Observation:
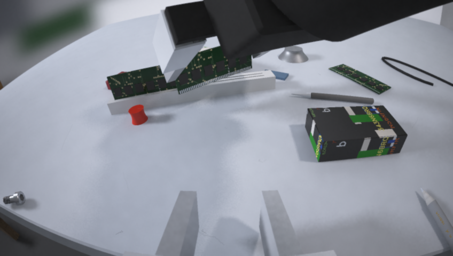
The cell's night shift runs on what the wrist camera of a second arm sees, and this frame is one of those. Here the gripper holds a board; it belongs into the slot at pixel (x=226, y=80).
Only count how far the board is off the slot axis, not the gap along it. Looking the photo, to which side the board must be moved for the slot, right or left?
Right
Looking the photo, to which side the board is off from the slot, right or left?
Left
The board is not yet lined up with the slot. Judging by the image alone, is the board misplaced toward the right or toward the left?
Toward the left
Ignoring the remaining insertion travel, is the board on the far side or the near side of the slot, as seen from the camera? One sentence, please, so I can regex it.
It is on the near side.
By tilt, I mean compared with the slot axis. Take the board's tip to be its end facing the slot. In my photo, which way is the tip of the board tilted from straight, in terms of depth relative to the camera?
Away from the camera
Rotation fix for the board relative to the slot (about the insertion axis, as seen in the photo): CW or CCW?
CW
